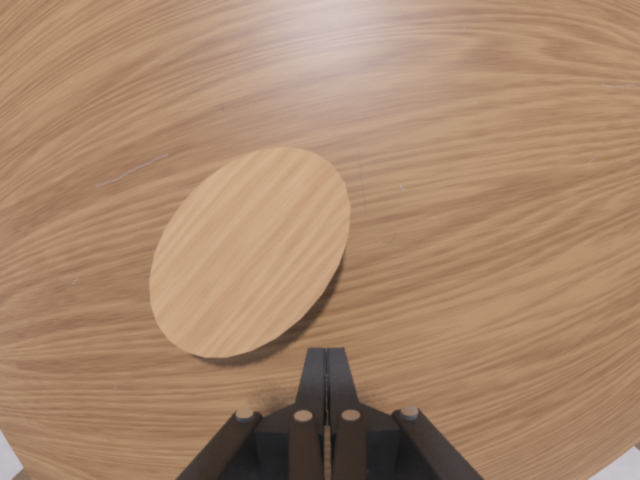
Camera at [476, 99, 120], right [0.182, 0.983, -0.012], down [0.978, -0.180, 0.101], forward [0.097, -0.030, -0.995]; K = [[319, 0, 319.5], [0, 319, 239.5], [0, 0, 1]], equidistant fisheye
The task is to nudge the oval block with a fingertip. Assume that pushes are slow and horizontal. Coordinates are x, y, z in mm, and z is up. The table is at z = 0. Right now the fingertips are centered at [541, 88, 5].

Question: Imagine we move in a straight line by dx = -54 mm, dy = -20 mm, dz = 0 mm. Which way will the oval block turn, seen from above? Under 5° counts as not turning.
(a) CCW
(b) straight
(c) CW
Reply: b

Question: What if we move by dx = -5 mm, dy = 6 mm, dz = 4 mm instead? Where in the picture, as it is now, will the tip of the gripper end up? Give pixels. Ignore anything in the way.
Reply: [339, 364]
